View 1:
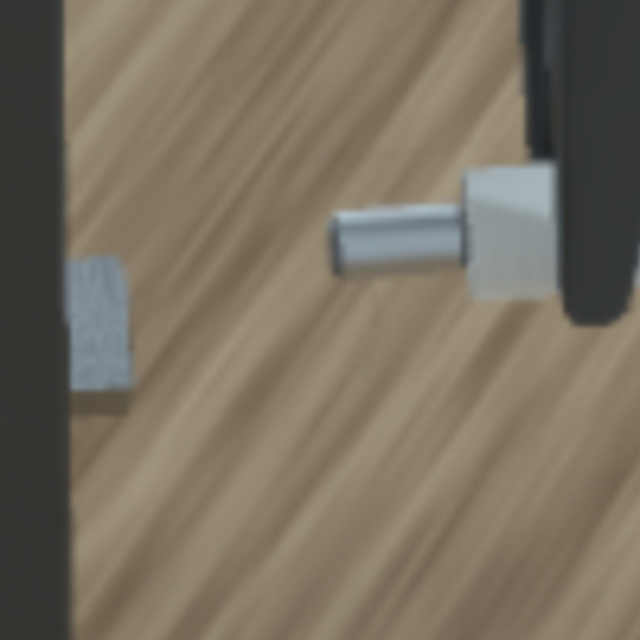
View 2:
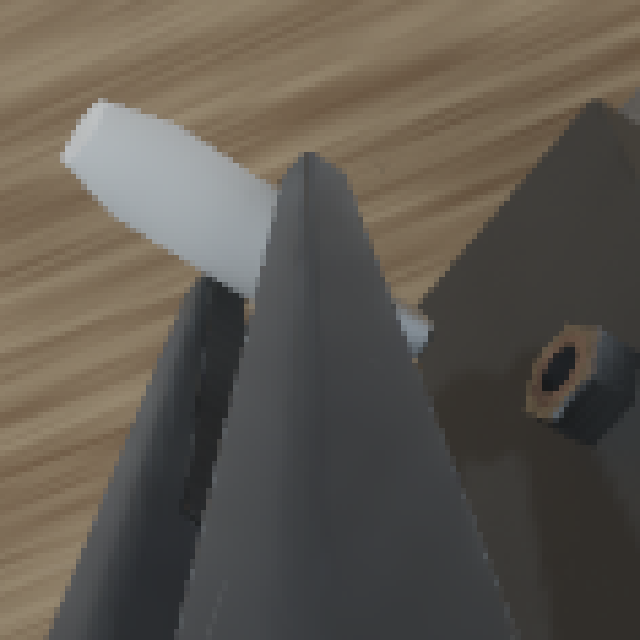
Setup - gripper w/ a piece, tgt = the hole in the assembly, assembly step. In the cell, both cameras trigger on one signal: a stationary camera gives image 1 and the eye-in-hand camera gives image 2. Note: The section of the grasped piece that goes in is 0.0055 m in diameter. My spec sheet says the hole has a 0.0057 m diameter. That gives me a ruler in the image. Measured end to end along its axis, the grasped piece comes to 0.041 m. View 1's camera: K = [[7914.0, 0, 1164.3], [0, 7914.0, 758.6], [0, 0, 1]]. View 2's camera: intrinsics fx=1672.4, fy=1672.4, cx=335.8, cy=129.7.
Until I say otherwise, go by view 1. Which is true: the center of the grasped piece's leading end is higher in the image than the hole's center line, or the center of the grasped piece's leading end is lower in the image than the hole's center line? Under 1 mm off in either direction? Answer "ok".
Higher
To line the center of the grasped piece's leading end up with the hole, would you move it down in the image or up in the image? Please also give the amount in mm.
Down, 5.7 mm
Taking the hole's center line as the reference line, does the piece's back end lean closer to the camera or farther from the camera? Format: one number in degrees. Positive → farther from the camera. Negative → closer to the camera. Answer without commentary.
-3
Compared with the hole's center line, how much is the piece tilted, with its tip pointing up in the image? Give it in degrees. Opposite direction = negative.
-1
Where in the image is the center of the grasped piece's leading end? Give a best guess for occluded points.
[328, 247]
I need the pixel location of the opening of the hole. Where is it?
[127, 335]
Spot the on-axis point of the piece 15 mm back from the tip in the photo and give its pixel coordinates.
[518, 231]
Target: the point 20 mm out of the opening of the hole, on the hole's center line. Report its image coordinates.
[381, 316]
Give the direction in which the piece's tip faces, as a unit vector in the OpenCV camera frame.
[-0.98, 0.09, -0.15]
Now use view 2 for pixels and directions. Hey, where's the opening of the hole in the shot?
[559, 369]
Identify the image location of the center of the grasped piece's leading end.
[419, 342]
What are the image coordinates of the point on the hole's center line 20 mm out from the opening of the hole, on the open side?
[408, 276]
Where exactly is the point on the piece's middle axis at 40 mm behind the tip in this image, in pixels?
[89, 135]
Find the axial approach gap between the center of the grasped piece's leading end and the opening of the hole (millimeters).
16.3 mm
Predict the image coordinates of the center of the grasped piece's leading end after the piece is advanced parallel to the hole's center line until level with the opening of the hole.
[543, 417]
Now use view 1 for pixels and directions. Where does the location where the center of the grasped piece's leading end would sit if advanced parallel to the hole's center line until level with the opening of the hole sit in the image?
[121, 262]
